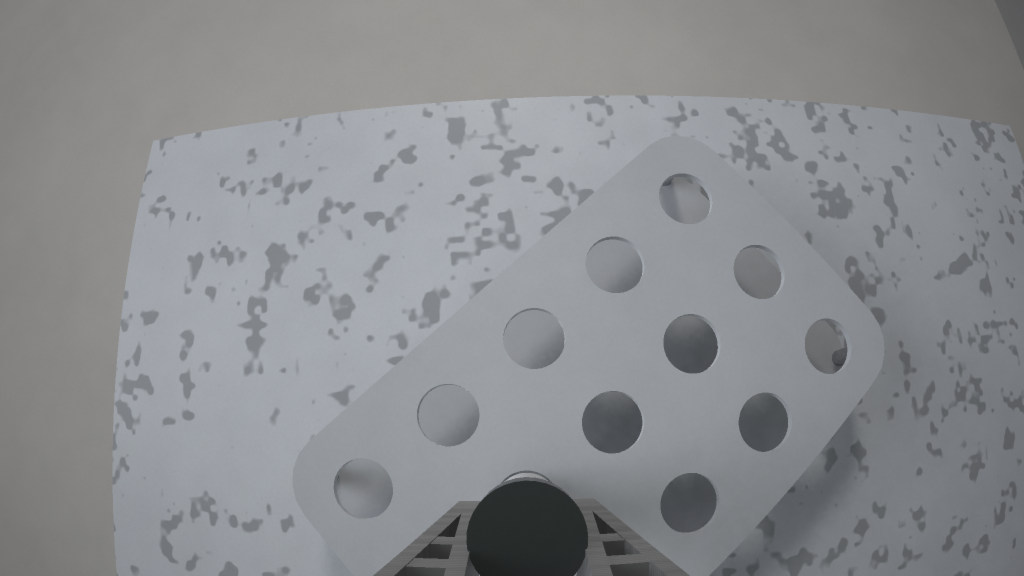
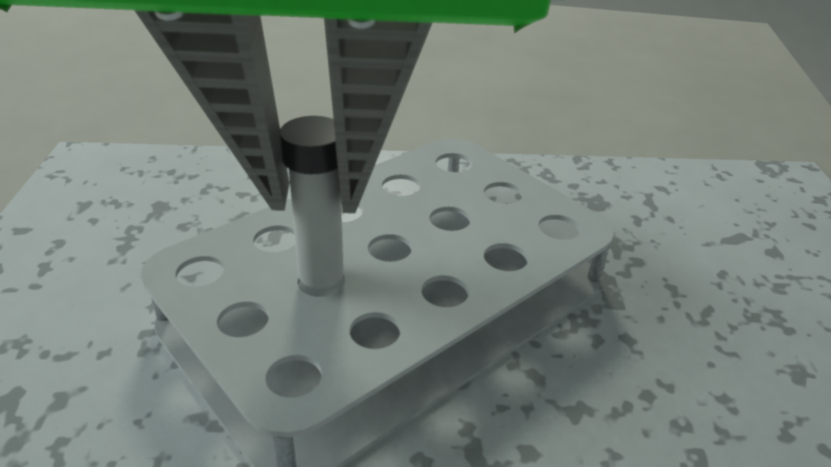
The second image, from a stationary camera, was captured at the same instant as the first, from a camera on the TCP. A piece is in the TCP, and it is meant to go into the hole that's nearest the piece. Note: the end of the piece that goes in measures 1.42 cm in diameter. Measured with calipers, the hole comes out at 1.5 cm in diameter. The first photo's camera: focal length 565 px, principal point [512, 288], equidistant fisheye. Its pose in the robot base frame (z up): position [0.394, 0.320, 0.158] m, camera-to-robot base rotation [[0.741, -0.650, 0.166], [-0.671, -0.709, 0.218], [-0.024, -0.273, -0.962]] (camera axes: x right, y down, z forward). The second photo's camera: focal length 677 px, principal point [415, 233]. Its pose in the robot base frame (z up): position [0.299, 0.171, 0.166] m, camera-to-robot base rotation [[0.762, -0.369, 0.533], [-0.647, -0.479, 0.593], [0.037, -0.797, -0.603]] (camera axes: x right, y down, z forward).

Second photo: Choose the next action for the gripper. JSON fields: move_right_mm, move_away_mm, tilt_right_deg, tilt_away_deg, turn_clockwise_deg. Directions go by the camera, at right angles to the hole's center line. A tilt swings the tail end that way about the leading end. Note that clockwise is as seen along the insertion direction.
{"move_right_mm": 0.0, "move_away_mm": 0.0, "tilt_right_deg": 0, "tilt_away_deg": 0, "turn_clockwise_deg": 0}
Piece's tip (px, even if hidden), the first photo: [526, 502]
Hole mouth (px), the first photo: [526, 502]
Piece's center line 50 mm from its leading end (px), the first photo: [527, 538]
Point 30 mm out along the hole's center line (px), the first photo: [526, 518]
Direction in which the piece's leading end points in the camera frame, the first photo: [0.02, 0.27, 0.96]
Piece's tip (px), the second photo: [321, 275]
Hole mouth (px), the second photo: [321, 280]
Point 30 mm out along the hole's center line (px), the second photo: [316, 202]
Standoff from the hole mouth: 2.3 mm
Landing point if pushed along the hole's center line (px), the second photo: [321, 280]
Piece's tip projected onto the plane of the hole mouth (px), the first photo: [526, 501]
